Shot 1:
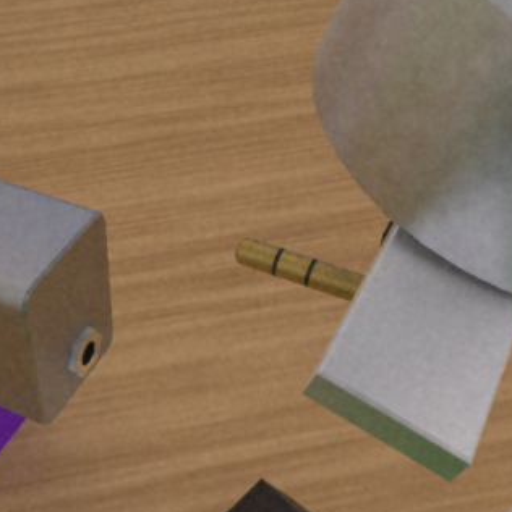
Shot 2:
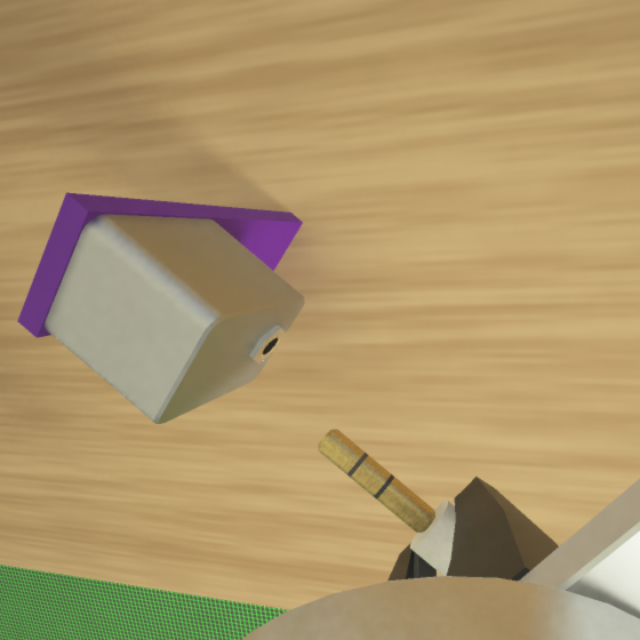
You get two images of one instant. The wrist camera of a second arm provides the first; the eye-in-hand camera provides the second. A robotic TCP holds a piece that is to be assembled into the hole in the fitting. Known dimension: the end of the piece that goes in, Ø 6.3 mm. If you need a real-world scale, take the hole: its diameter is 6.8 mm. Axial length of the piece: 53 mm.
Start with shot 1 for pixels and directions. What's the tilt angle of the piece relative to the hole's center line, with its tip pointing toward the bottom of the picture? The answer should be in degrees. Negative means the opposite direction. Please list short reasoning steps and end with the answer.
Tip at (239, 248)
20 mm back along its center line: (324, 277)
If it were straight, that would be at (325, 276)
The difference has a component of 1.1 px toward the bottom of the picture
At about 4.71 px/mm, that's 1.1 / 4.71 = 0.2 mm
Its back end leans asin(0.2 / 20) = 1° that way, so its tip points toward the top of the picture
Final answer: -1
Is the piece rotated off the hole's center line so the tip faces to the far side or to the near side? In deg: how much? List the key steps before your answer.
If it were straight, the piece would be seen about 74° from end-on
It's seen about 75° from end-on
Its back end leans 75 - 74 = 1° to the far side, so its tip points to the near side
Final answer: near side, 1 degree
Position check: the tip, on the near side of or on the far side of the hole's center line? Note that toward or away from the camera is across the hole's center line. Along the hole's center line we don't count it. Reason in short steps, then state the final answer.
Shot 1: tip at (239, 248), hole at (88, 353)
Shot 2: tip at (324, 437), hole at (270, 346)
Let g be the gap along the axis, d the offset away from shot 1's camera, and s the offset downward in shot 1
s ≈ -35.7 mm
In shot 1 it looks 22.7 mm out along the axis: 0.92 g + 0.39 d + 0.03 s = 22.7
In shot 2 it looks 7.5 mm across the axis (down is positive): -0.95 d + 0.32 s = 7.5
Solving: g = 34.3 mm, d = -19.9 mm
Final answer: near side
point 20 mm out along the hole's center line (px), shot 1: (156, 379)
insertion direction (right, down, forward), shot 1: [-0.88, -0.34, 0.34]
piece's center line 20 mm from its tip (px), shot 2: (394, 495)
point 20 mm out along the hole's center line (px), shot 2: (320, 388)
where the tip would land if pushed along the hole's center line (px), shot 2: (207, 337)
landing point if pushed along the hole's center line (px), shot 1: (105, 206)
